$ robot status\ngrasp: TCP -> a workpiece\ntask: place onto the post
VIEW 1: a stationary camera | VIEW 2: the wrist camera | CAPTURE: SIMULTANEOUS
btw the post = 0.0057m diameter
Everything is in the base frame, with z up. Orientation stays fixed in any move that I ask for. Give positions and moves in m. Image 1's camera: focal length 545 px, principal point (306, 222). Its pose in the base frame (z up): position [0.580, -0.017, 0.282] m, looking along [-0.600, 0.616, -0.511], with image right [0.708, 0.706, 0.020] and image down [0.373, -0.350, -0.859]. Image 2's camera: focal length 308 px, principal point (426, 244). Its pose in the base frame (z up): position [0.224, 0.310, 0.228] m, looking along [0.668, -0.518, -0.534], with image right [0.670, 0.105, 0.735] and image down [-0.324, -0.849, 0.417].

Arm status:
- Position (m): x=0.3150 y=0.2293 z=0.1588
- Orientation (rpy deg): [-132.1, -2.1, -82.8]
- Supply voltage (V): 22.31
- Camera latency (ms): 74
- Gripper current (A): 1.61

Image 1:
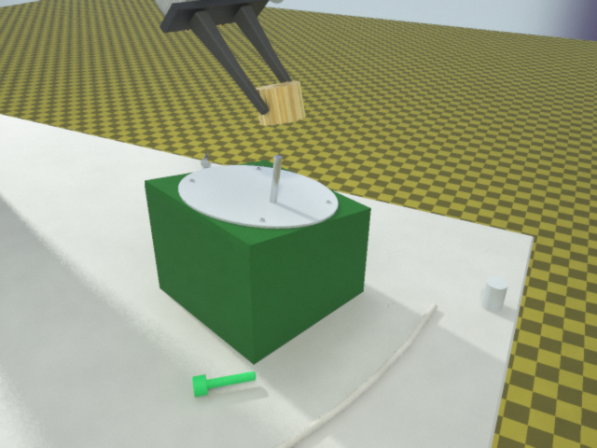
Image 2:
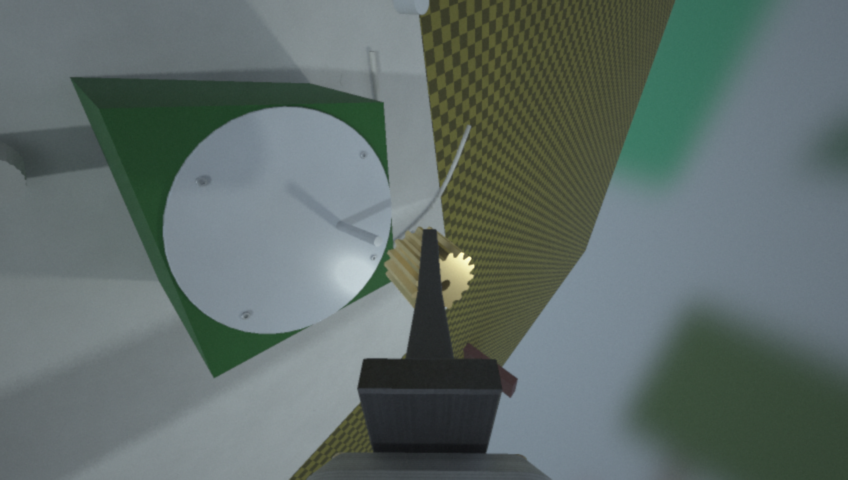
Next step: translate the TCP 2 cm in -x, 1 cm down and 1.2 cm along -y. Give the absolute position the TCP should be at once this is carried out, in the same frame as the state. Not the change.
x=0.2950 y=0.2173 z=0.1488
